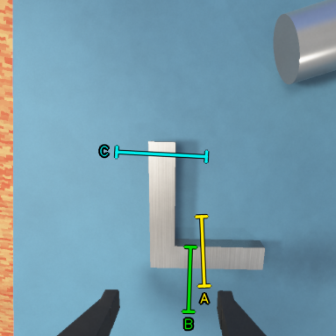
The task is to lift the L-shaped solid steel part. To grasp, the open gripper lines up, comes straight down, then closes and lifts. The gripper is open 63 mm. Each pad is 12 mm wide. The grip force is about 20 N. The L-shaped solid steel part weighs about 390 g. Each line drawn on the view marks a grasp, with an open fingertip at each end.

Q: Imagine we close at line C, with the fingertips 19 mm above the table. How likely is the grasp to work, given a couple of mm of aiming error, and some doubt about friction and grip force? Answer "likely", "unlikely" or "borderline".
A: unlikely
